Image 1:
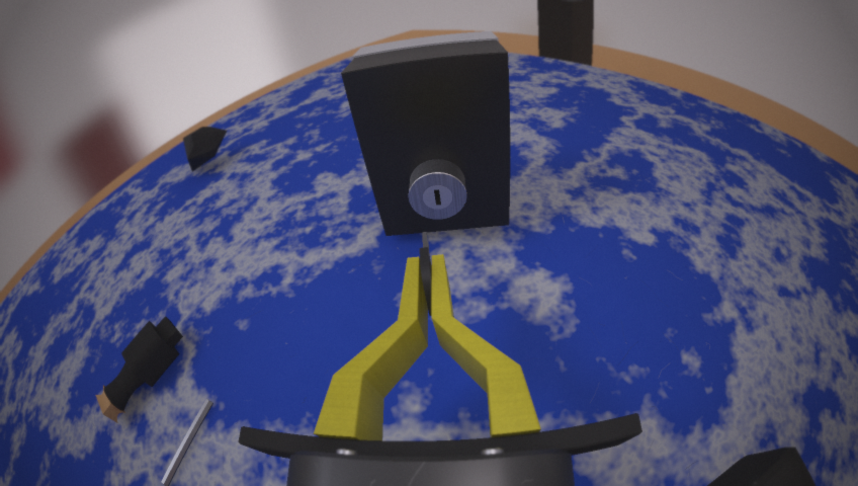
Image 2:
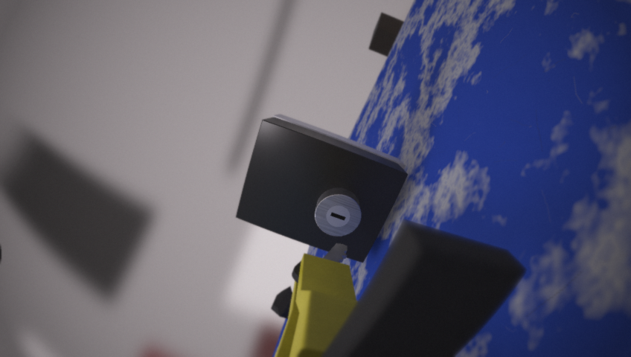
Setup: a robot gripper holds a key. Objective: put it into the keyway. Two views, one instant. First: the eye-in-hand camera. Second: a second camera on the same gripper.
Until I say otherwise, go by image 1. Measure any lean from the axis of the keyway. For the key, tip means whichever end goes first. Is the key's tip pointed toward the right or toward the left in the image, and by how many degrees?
Toward the left, 3°

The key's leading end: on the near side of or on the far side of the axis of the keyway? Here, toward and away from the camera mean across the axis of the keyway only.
far side

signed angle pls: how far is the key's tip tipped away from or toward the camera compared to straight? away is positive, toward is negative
+20°

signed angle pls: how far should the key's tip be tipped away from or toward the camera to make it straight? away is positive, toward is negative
-20°

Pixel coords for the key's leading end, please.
[425, 238]

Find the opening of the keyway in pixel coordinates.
[437, 197]

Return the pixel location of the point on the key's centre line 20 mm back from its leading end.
[427, 257]

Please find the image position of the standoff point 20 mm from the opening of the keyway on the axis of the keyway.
[437, 223]

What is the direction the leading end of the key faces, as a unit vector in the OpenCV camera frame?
[-0.04, -0.41, 0.91]

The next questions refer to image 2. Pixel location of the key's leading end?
[344, 246]

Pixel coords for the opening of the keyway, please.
[338, 216]

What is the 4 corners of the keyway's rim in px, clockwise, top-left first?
[331, 212], [345, 217], [344, 220], [330, 215]

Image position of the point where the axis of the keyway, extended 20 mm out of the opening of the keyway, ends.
[338, 231]

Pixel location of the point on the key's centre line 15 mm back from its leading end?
[336, 256]

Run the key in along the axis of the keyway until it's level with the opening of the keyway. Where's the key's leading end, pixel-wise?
[343, 228]

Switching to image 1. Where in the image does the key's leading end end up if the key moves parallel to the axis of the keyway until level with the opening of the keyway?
[426, 208]

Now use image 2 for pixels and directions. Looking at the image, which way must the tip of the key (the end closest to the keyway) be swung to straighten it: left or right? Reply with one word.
left

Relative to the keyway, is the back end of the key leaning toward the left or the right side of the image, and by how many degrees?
Toward the left side, 16 degrees

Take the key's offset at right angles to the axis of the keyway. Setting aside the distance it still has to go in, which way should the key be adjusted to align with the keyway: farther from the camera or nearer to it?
Nearer

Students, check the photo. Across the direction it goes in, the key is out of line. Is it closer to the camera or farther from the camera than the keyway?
Farther

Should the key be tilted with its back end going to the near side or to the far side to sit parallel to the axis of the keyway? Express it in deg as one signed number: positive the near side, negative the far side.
-13
